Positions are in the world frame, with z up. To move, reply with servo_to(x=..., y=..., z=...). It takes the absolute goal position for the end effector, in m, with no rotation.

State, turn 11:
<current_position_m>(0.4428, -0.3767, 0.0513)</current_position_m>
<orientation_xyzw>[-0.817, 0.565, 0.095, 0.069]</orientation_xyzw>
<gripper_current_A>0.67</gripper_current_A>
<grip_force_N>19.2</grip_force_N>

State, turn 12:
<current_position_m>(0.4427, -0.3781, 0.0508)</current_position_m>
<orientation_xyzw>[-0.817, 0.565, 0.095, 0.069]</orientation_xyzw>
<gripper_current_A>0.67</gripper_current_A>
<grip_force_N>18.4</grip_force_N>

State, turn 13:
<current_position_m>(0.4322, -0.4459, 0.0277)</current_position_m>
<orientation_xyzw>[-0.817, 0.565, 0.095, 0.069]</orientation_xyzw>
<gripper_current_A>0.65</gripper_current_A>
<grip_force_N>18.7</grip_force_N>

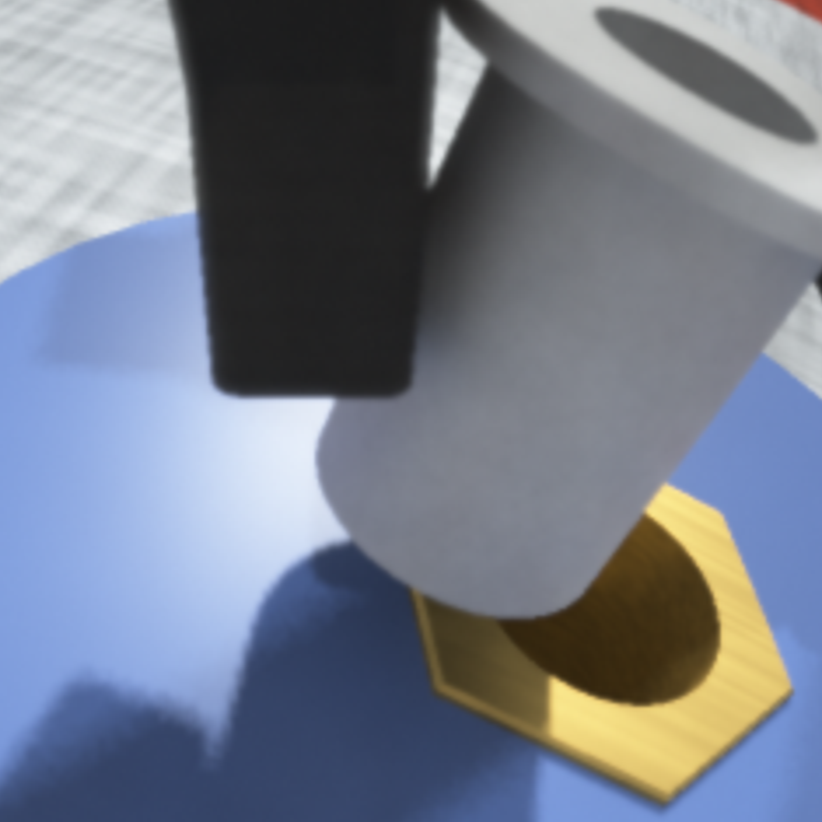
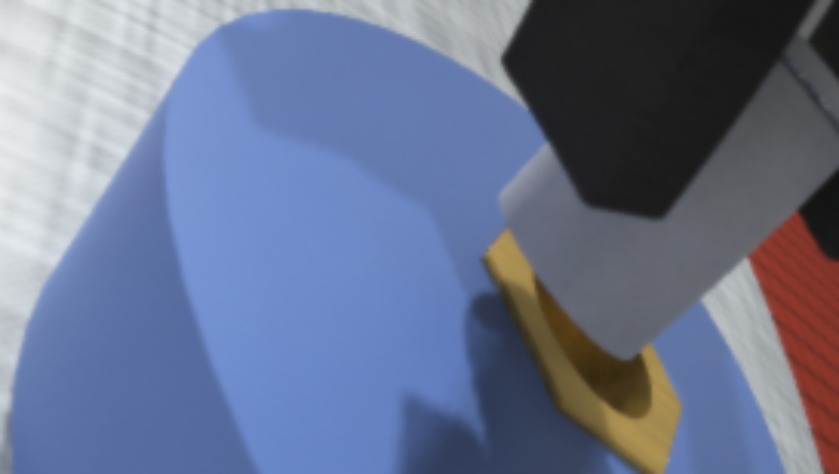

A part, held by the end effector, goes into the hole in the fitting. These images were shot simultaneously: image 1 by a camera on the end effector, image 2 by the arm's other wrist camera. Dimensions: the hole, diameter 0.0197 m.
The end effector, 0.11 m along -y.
servo_to(x=0.4322, y=-0.5559, z=0.0277)
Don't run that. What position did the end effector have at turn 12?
(0.4427, -0.3781, 0.0508)
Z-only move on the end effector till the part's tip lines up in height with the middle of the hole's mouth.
servo_to(x=0.4322, y=-0.4459, z=0.0212)
